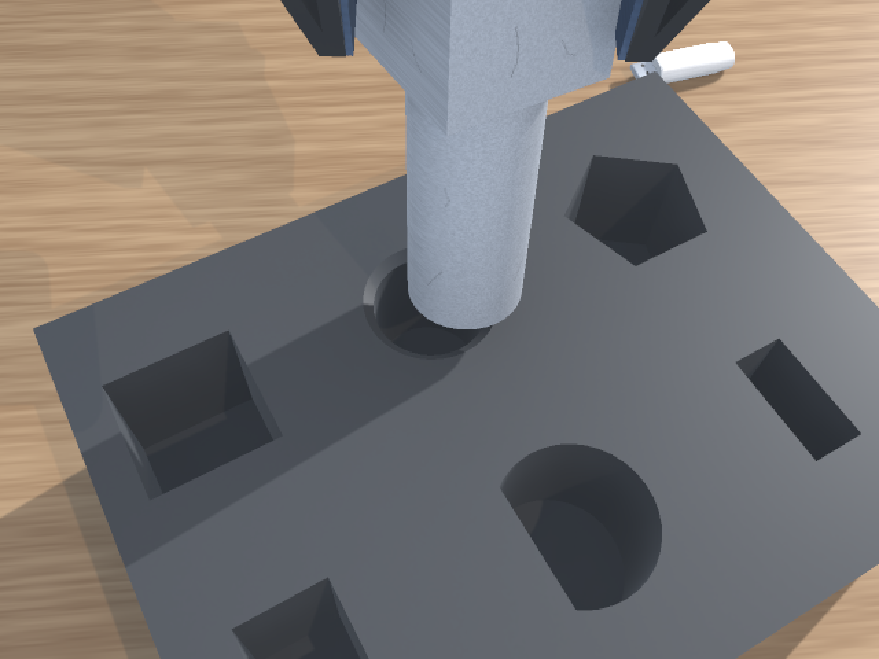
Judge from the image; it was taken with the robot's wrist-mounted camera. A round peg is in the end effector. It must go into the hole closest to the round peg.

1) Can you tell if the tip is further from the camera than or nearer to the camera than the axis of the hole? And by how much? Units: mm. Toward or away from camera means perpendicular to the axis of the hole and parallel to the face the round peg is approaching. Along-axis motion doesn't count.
Nearer, 0.2 mm
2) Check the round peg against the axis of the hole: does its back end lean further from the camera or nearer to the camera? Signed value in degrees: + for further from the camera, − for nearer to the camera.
9
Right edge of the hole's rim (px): (488, 304)
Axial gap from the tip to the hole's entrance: 4.1 mm
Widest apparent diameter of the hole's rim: 115 px
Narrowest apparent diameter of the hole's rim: 97 px
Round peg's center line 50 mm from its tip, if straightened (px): (483, 109)
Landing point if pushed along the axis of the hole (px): (463, 303)
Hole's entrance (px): (430, 300)
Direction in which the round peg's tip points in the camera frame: [-0.02, 0.64, 0.77]
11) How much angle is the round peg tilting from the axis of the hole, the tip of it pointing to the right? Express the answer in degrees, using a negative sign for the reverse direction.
1
